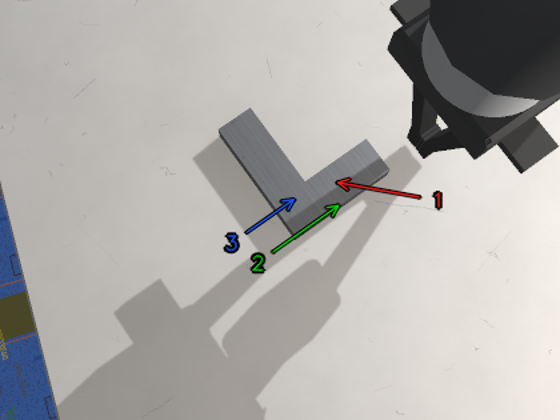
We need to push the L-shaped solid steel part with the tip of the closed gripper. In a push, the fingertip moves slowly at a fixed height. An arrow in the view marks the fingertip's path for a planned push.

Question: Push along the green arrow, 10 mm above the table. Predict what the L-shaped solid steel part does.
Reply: It slides, and turns counterclockwise by about 35° (seen from above).
